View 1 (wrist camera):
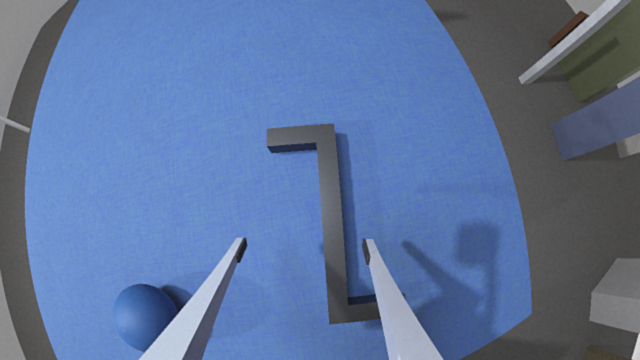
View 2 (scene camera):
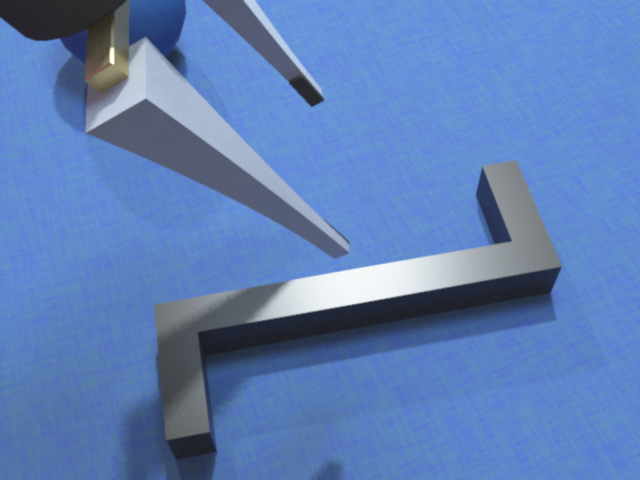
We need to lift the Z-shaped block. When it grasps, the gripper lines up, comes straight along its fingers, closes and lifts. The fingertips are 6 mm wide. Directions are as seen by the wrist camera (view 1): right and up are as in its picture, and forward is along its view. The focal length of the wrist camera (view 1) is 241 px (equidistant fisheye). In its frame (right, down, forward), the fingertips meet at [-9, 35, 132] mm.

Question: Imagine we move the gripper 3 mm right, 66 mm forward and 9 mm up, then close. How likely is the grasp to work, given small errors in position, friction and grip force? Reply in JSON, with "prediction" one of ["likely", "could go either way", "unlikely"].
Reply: {"prediction": "likely"}

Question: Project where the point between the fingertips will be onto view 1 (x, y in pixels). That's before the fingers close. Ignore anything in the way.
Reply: [312, 212]

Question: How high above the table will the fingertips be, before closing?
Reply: 11 mm
